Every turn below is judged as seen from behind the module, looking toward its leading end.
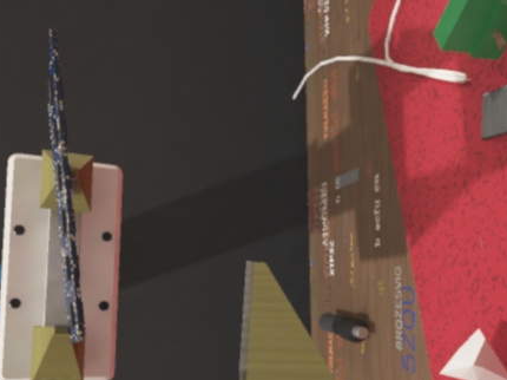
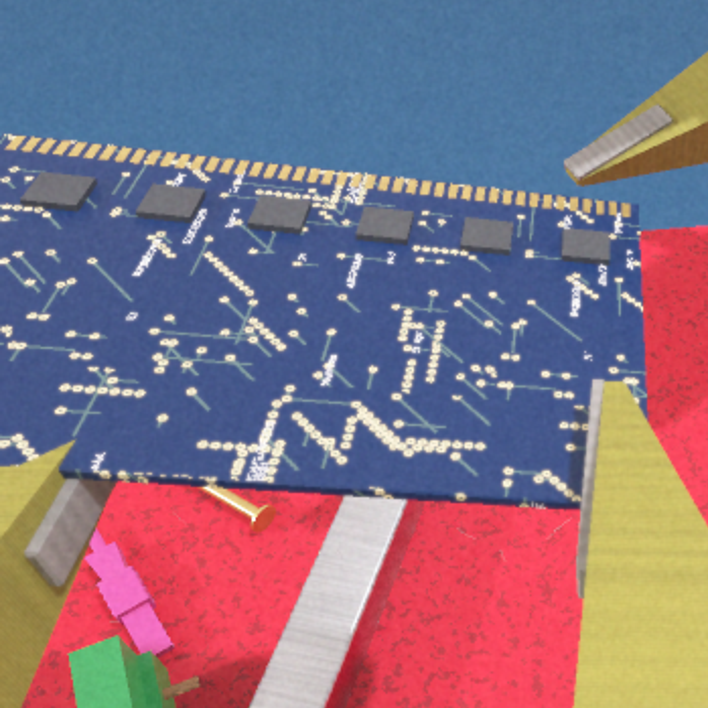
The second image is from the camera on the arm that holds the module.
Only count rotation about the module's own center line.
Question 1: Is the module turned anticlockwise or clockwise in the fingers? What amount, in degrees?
clockwise, 7 deg
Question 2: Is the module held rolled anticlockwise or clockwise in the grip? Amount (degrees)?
clockwise, 7 deg
